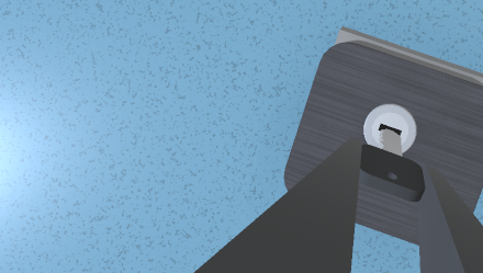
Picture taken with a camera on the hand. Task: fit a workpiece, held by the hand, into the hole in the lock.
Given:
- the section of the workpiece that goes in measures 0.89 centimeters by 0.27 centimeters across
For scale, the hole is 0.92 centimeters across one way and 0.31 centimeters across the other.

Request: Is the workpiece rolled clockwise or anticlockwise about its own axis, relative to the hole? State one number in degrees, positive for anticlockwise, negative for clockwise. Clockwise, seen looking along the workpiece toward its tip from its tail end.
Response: -3

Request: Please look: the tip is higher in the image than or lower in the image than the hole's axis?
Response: lower

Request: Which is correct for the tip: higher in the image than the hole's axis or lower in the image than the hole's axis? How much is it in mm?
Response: 0.7 mm lower

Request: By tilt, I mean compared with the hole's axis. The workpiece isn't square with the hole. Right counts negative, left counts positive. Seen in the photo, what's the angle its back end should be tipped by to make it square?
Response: 2°

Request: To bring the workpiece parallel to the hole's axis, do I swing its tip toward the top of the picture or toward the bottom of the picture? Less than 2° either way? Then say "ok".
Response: down

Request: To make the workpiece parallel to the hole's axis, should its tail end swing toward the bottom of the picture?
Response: no

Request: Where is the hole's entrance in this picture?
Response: [390, 130]

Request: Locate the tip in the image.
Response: [389, 133]

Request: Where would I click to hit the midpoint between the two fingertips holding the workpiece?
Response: [389, 162]

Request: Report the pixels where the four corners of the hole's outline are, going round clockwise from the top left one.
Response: [380, 123], [402, 130], [399, 137], [378, 130]

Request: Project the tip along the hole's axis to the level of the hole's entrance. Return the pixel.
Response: [389, 132]

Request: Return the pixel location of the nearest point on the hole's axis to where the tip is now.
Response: [389, 131]

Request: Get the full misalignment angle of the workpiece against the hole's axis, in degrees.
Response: 7
